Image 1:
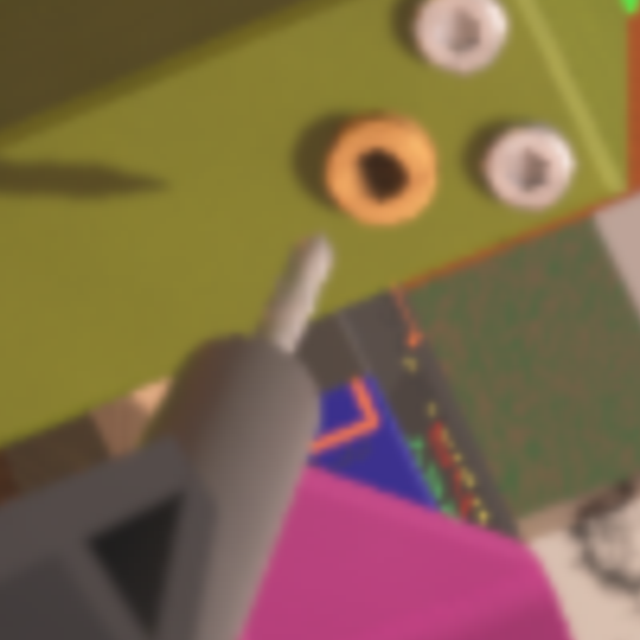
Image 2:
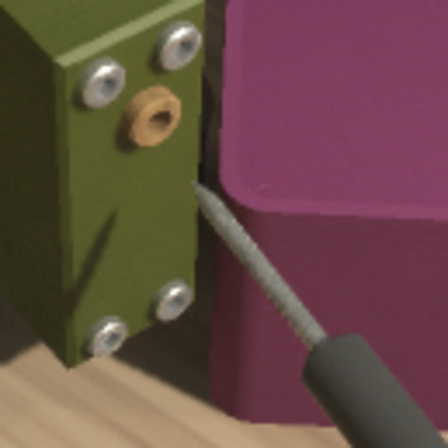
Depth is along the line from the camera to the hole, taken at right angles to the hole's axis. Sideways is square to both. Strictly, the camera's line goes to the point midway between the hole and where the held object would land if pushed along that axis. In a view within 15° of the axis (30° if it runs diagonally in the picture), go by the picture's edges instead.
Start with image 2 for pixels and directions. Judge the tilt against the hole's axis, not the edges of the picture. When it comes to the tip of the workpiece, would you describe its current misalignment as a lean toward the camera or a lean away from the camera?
Away

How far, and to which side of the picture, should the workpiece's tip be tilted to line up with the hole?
5° to the left

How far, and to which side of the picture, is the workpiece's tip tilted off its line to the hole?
5° to the right

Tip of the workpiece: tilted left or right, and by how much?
Right by 5°

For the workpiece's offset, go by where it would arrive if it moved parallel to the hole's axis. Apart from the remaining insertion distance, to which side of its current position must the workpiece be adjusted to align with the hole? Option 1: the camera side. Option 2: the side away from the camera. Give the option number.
1

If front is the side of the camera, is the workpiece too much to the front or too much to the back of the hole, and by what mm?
Too much to the back, 3.5 mm.

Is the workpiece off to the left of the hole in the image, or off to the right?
It's off to the left.

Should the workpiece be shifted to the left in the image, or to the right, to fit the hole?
It should be shifted to the right.
